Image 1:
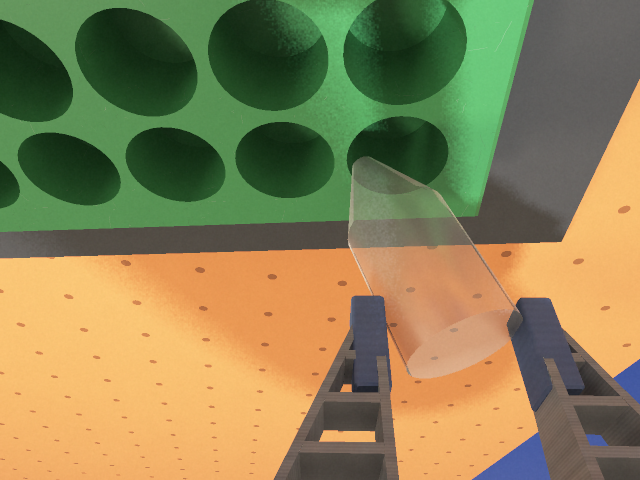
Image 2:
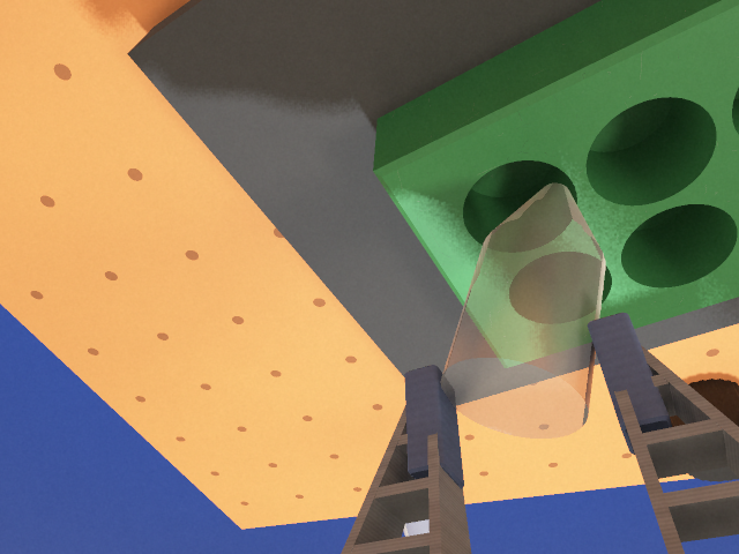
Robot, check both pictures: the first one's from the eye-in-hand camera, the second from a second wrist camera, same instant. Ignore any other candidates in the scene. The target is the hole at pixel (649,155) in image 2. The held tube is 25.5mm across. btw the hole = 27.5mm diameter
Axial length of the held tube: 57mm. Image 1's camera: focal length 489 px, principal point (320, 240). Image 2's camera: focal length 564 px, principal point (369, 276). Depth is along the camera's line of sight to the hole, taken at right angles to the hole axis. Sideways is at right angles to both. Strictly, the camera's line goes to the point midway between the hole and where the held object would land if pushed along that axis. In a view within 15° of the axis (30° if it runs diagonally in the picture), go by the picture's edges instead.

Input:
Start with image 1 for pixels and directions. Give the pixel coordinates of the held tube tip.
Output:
(363, 165)

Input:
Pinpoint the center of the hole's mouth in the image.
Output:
(285, 162)

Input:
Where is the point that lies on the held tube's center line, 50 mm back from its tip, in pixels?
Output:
(447, 316)

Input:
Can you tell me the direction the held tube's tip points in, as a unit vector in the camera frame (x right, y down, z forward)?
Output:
[-0.30, -0.73, 0.61]

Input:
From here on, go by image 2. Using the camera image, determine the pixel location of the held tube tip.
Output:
(555, 193)

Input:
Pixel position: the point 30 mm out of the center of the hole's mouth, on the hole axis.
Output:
(701, 237)

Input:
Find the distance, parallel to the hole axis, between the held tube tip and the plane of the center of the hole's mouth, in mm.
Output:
1.2 mm

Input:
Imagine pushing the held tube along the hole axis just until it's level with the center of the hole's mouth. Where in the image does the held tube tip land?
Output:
(554, 190)

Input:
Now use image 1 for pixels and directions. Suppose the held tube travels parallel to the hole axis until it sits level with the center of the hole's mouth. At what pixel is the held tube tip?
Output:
(362, 162)

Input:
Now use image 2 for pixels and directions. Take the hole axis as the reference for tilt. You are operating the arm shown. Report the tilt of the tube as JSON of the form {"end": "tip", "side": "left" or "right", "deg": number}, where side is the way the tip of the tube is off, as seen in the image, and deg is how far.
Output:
{"end": "tip", "side": "right", "deg": 18}

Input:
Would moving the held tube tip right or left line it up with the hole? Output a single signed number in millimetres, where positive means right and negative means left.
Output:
21.4

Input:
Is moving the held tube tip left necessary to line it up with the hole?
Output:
no
